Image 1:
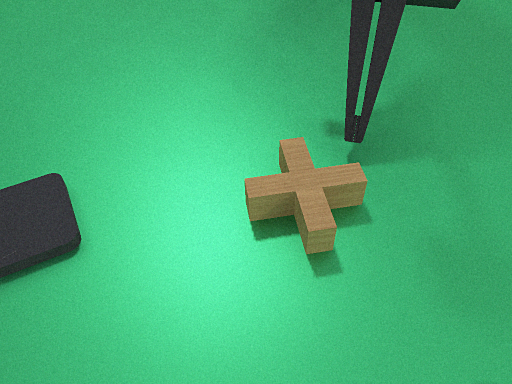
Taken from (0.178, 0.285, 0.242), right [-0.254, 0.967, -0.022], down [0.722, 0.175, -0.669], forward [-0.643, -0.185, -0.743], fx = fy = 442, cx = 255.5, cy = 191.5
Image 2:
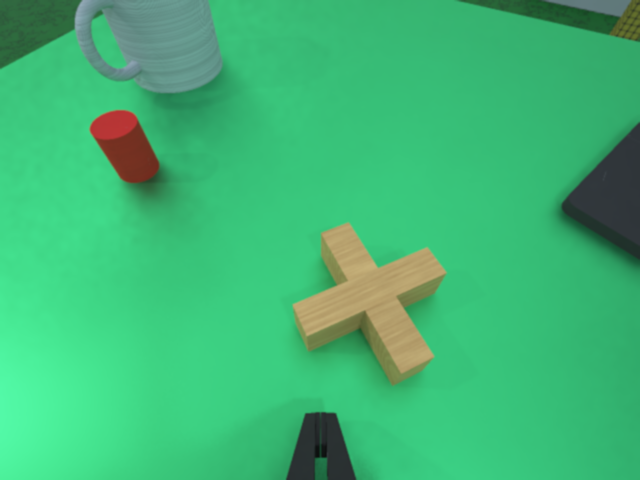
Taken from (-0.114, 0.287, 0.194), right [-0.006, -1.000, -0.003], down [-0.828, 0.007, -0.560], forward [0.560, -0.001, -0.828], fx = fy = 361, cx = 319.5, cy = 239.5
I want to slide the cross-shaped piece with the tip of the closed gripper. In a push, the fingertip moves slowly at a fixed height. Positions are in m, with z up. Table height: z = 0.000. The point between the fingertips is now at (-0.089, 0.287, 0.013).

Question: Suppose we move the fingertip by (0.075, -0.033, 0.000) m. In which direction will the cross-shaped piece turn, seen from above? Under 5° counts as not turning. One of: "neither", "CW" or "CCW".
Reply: neither

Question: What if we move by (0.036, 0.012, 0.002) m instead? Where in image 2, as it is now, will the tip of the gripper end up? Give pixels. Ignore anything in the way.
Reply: (296, 338)

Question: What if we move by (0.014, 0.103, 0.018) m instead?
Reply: (82, 376)
